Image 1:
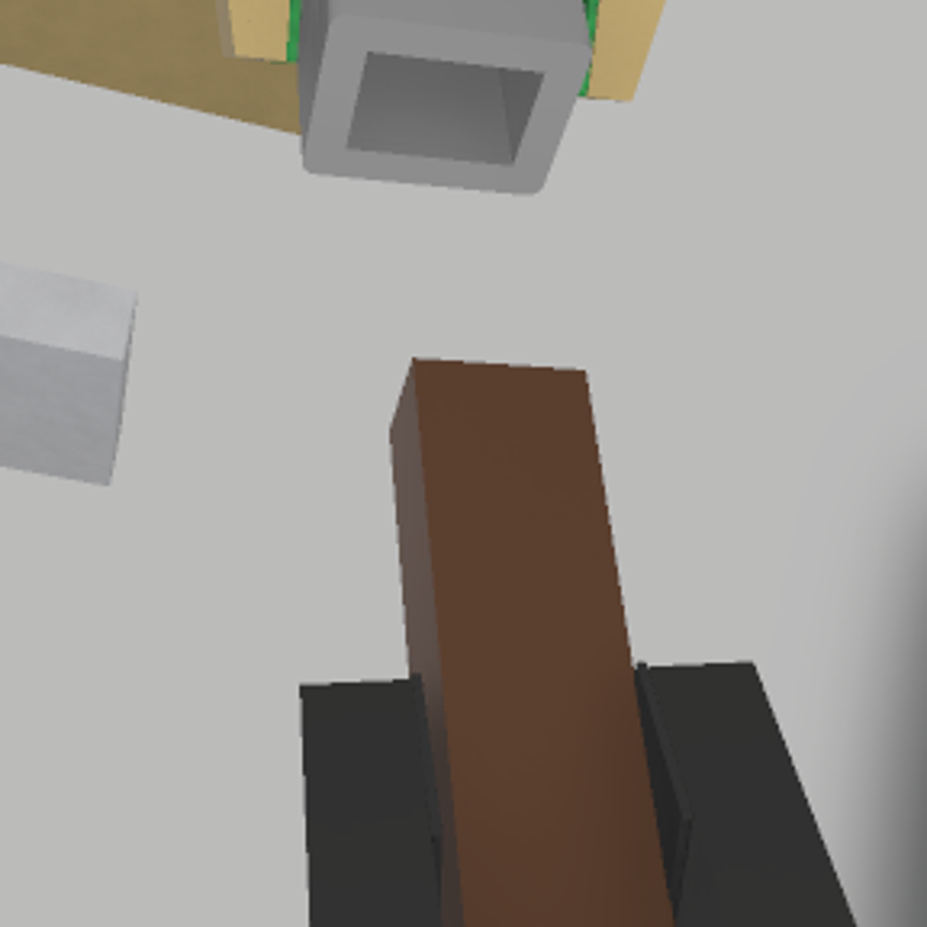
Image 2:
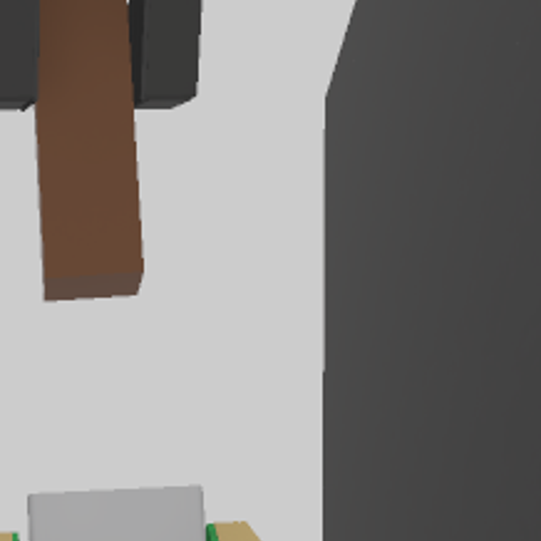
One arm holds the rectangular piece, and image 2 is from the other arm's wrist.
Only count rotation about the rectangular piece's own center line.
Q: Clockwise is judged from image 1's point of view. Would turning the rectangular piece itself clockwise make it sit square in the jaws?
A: no
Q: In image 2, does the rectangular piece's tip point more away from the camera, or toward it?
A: toward
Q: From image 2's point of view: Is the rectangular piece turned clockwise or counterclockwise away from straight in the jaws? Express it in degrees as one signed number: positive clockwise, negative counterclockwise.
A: -8.9
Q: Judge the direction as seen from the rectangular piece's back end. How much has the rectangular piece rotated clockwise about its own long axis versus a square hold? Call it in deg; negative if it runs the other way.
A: 8.9
